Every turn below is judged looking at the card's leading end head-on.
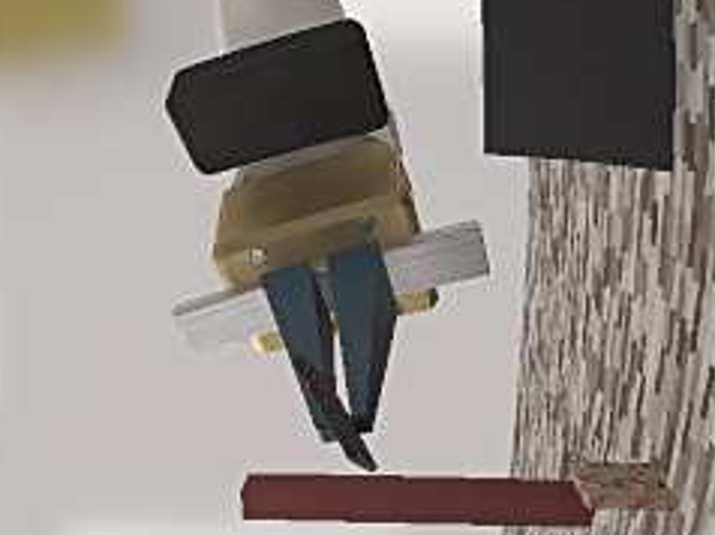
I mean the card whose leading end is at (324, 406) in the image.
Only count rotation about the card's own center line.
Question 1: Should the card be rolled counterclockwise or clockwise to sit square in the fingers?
Clockwise
